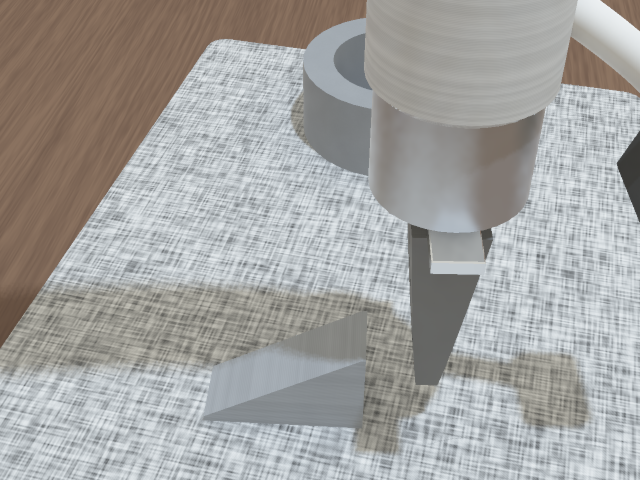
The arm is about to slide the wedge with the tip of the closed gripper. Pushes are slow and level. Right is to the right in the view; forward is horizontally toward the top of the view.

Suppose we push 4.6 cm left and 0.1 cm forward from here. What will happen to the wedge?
It slides along with almost no turn.
